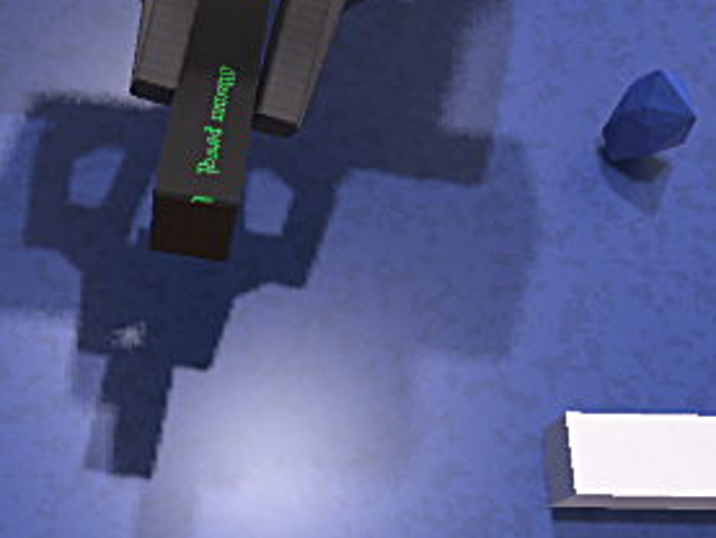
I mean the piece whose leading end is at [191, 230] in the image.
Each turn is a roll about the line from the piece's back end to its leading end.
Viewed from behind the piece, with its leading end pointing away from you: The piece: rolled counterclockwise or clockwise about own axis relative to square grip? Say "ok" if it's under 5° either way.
clockwise
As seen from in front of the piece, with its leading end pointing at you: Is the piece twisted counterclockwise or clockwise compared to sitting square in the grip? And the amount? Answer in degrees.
8° counterclockwise
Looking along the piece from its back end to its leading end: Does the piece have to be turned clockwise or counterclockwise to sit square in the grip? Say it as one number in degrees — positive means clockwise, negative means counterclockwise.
-8
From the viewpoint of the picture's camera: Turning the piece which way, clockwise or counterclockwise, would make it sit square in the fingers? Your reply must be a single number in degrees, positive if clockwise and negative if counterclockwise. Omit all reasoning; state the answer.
8
